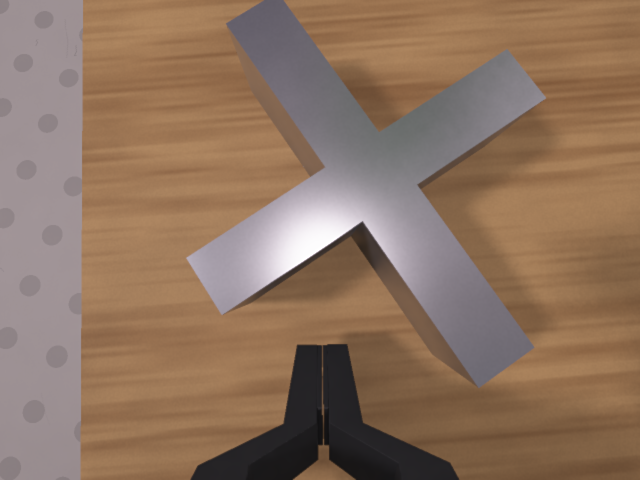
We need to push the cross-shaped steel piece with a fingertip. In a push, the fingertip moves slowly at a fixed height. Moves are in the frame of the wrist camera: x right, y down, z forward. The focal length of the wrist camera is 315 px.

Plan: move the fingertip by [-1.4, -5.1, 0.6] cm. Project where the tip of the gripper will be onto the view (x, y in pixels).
[279, 205]

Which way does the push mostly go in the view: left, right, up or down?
up

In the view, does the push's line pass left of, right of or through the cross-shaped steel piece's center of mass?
Left of it

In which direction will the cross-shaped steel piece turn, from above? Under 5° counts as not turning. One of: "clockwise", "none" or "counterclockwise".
clockwise
